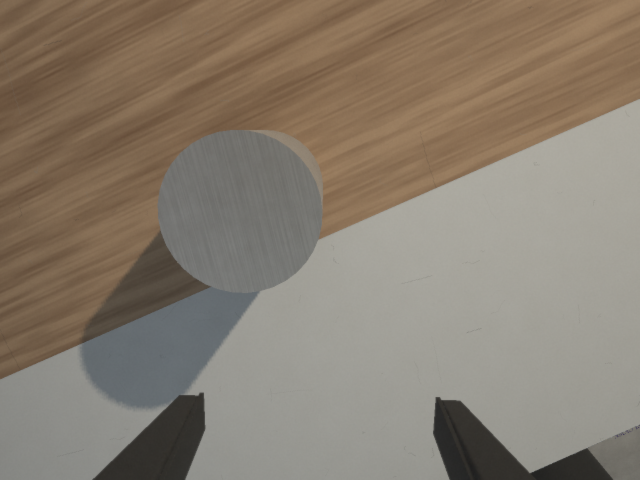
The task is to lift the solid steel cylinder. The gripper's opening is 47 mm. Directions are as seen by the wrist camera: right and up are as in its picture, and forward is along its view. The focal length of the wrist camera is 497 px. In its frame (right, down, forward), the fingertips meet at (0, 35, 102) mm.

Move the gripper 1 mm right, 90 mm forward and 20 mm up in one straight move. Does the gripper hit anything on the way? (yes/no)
yes

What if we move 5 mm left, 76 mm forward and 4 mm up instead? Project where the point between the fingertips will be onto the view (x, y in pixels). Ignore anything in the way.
(306, 326)
